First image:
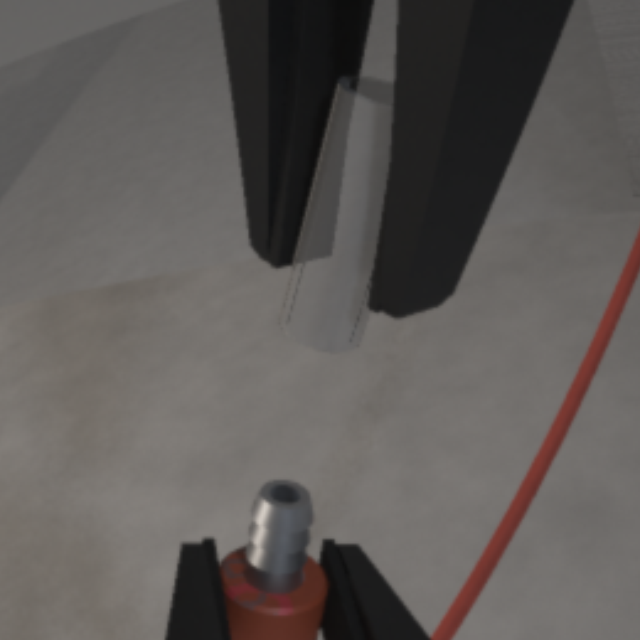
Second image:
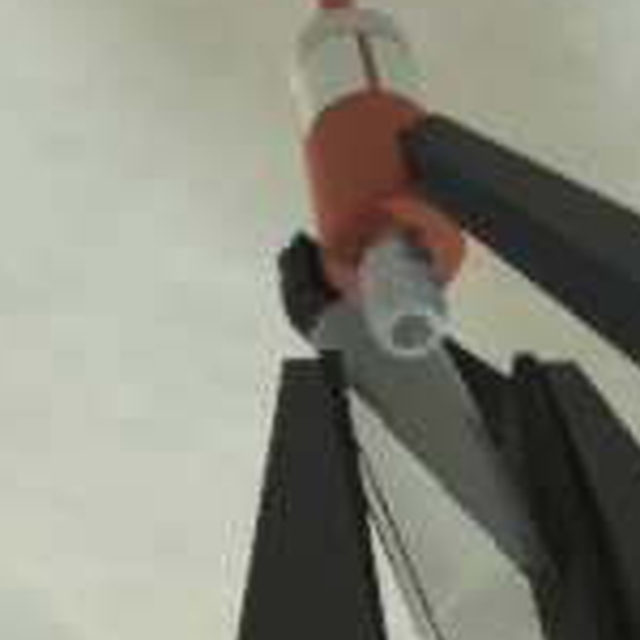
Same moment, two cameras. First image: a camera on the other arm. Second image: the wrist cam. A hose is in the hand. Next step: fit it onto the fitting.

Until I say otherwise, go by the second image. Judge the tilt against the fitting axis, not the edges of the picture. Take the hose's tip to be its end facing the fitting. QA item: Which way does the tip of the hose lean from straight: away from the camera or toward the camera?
The tip leans 3.2° toward the camera.
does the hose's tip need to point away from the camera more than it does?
yes
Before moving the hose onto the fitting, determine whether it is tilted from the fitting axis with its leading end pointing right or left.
Left
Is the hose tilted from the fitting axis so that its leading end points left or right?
Left
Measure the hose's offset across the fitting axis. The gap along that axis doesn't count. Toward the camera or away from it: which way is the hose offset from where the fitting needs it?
Toward
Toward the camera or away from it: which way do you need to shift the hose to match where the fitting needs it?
Away
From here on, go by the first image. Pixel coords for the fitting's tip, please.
(285,494)
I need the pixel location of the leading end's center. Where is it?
(319,329)
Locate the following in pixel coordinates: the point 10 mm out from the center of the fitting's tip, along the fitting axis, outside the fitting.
(294,426)
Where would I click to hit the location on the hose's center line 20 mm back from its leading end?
(359,193)
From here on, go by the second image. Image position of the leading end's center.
(366,339)
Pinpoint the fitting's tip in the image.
(411,331)
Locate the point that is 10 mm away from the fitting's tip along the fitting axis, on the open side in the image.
(425,396)
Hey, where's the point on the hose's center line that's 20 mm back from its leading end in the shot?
(440,498)
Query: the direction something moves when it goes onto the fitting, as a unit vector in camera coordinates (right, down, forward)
[0.00, -0.65, 0.76]
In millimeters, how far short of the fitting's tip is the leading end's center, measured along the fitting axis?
17.0 mm
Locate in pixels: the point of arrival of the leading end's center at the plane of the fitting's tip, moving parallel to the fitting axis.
(345,228)
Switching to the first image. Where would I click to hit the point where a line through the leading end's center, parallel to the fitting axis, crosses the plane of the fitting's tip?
(304,440)
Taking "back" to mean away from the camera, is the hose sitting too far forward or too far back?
too far back
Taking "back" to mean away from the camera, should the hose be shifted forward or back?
forward
